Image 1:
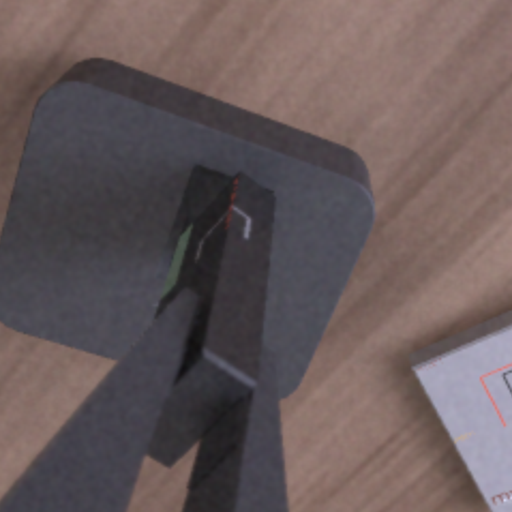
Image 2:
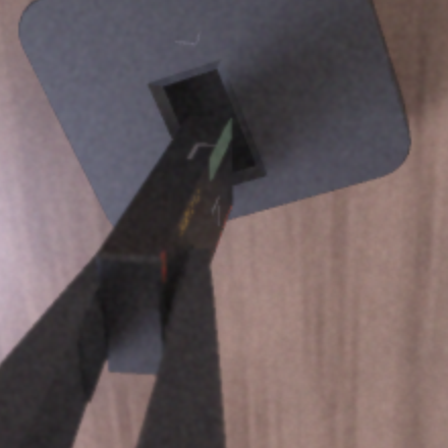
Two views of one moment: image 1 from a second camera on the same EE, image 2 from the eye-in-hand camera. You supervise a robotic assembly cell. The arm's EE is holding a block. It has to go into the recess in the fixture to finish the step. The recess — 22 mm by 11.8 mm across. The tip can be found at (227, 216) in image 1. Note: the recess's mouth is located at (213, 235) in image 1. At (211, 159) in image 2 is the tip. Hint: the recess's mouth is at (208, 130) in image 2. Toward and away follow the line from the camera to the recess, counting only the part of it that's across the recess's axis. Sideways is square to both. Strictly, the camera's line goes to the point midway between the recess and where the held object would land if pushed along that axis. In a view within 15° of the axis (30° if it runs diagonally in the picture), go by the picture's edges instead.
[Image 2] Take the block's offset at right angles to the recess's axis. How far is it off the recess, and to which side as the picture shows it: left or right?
2.8 mm to the right
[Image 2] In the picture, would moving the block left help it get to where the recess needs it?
Yes
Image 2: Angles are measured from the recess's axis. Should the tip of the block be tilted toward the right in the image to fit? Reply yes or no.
no
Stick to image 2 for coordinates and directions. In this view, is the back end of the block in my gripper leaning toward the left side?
Yes
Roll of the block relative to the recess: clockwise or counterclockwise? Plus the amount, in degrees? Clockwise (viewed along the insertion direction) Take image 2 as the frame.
clockwise, 19.4°
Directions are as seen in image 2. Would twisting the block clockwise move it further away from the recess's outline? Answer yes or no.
Yes
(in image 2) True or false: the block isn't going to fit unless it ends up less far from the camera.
True
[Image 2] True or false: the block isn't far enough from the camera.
False
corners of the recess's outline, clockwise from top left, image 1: (201, 176), (260, 196), (223, 290), (167, 272)
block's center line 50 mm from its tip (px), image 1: (191, 385)
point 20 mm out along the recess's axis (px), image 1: (200, 286)
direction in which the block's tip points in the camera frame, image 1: [-0.04, -0.44, 0.90]
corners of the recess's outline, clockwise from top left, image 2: (160, 89), (215, 71), (255, 169), (202, 185)
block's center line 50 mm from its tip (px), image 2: (144, 295)
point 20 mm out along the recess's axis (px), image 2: (189, 173)
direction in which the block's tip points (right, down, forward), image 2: [0.09, -0.36, 0.93]
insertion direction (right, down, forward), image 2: [0.07, -0.40, 0.91]
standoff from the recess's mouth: 1.5 mm
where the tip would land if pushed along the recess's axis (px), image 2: (213, 156)
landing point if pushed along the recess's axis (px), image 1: (228, 213)
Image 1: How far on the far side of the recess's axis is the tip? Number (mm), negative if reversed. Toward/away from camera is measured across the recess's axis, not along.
-5.3
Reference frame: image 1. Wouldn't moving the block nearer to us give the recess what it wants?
No
